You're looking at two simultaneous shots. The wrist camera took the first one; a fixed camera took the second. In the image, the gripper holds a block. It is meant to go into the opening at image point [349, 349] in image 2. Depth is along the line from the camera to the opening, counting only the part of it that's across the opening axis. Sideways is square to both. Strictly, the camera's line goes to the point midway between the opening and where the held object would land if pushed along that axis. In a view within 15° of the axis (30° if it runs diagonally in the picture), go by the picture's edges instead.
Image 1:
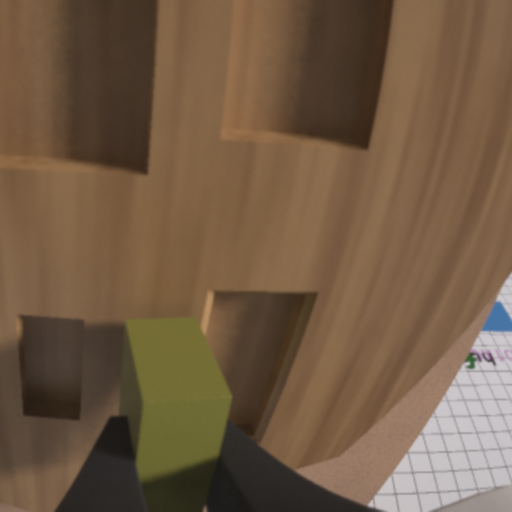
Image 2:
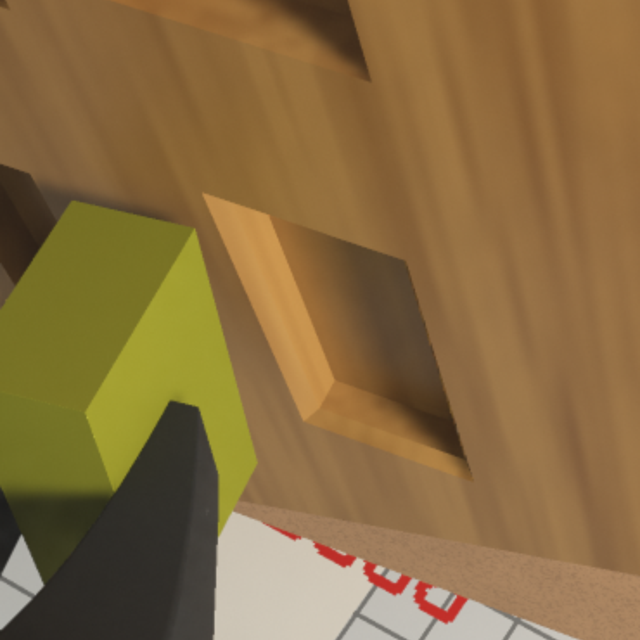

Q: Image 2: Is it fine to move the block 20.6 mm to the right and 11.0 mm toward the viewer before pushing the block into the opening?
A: Not yet. Swing the block's tail end 12 degrees away from the viewer, pivoting on its leading end. Then make that move, and push it straight in.
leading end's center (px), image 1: (152, 400)
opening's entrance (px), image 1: (239, 380)
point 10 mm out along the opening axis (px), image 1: (245, 408)
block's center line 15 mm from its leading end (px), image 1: (161, 440)
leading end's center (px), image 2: (170, 339)
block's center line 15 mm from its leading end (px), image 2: (120, 426)
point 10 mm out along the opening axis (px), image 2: (314, 413)
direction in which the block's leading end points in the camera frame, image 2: [0.28, -0.75, 0.60]
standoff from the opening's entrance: 6.6 mm
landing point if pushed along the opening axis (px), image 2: (194, 299)
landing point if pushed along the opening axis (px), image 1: (151, 381)

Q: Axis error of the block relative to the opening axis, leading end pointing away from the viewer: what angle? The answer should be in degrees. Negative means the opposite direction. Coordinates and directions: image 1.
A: 8

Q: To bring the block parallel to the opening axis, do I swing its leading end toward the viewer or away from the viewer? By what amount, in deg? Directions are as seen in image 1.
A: toward, 8 degrees
